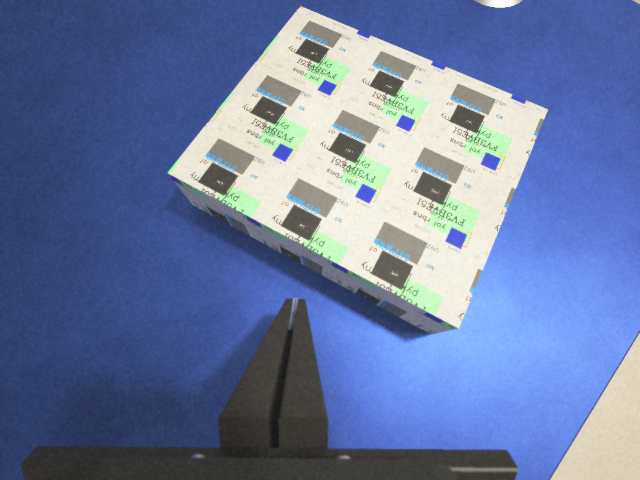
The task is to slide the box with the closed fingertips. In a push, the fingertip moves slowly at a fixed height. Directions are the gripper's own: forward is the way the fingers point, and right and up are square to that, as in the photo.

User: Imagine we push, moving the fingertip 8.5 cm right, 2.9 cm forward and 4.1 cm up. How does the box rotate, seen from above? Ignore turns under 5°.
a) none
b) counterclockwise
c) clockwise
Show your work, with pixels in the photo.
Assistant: The push goes from [295, 311] to [453, 220].
In the photo, it goes mostly right.
The center of mass is at [361, 159]. Projected to the push's height, it's at [364, 147].
The push's line passes below the center of mass.
Pushing right, below the center of mass, turns it counterclockwise.
Answer: b
